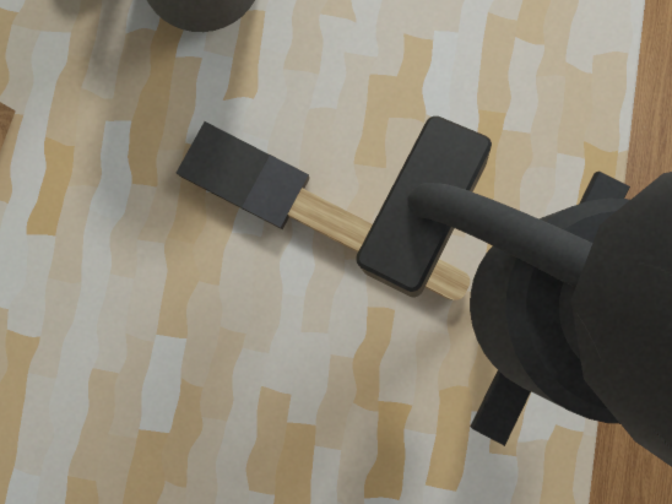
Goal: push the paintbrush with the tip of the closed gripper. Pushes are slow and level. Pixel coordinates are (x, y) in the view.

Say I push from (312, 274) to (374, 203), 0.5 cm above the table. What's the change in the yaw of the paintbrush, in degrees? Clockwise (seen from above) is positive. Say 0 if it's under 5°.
-21
